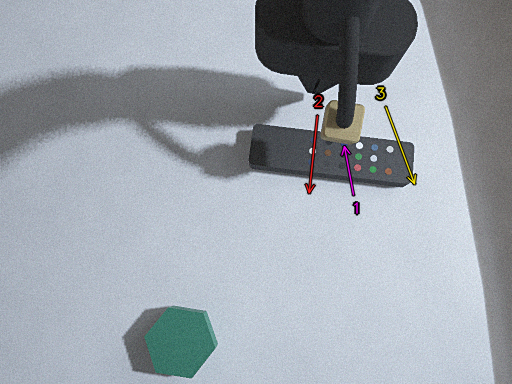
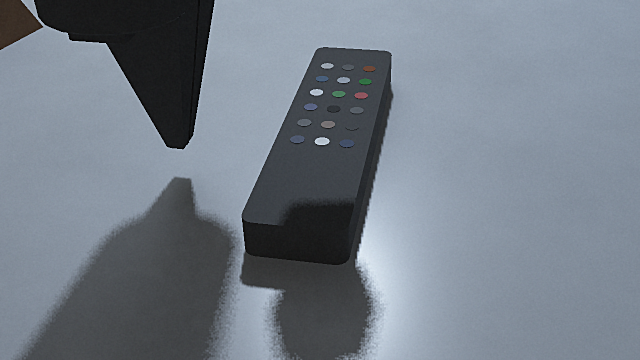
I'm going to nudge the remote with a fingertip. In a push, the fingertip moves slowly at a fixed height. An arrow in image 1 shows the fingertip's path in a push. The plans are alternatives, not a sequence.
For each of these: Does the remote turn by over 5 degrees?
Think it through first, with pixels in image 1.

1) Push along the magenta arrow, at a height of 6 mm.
Center of mass: (330, 155)
Path: (353, 195) to (344, 146)
Looking along the push, its line passes 18 mm right of the center of mass.
Pushing on the right turns it counterclockwise.
Answer: Yes.

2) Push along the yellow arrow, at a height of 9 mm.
Center of mass: (330, 155)
Path: (385, 106) to (414, 183)
Looking along the push, its line passes 75 mm left of the center of mass.
Pushing on the left turns it clockwise.
Answer: Yes.
